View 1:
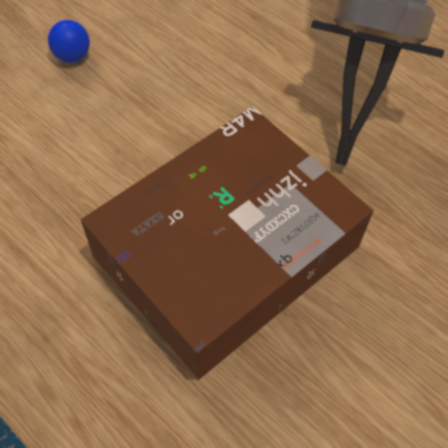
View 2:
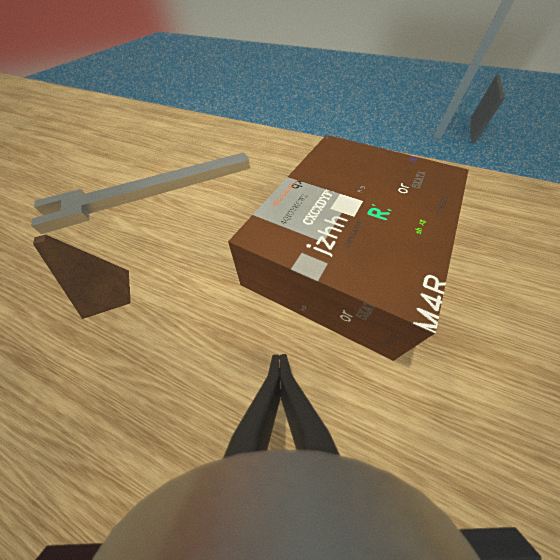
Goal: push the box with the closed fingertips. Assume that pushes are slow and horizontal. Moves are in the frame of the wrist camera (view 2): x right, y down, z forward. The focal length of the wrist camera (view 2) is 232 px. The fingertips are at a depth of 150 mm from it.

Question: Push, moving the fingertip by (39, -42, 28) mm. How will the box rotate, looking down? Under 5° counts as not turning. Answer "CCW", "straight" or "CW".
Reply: straight

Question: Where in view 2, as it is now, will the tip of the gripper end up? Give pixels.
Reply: (330, 297)
